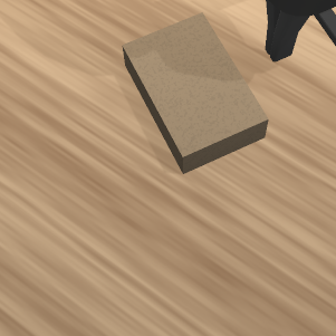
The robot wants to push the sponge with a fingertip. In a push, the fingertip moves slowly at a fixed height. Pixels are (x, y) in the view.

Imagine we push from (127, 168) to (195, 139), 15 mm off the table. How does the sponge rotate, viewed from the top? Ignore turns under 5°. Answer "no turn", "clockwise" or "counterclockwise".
counterclockwise
